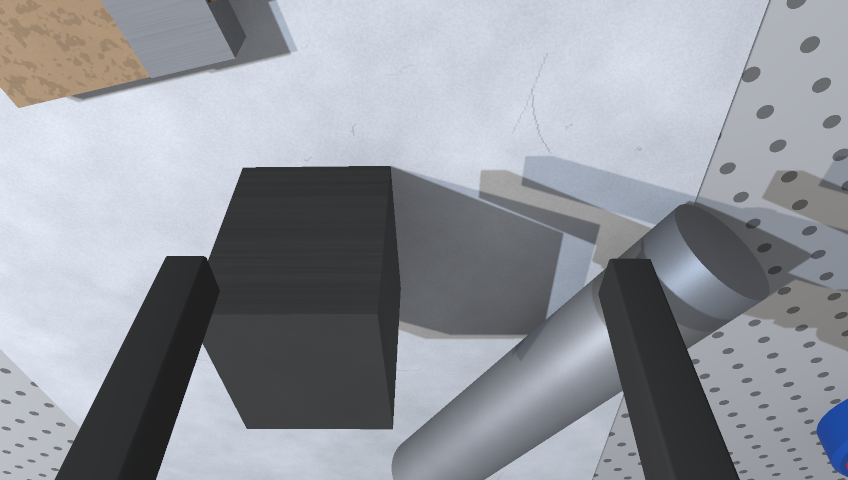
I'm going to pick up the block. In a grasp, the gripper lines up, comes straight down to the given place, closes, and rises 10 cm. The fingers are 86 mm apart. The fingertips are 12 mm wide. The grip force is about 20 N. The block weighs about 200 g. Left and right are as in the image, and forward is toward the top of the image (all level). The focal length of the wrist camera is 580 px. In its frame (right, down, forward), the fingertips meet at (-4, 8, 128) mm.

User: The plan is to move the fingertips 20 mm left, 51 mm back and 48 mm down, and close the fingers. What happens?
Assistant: It's held firmly, and lifts cleanly.
